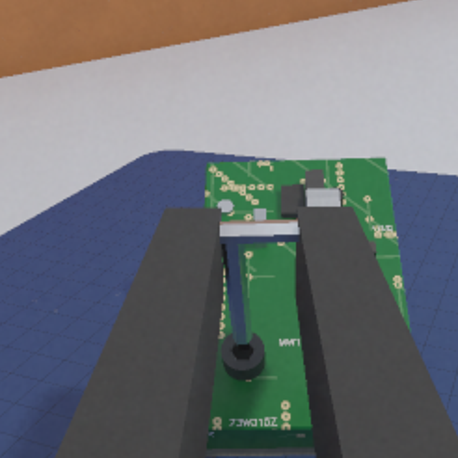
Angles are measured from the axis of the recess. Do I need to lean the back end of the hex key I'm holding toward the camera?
Yes.

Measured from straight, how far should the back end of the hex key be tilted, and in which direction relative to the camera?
7°, toward the camera

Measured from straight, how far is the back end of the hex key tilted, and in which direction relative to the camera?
7°, away from the camera
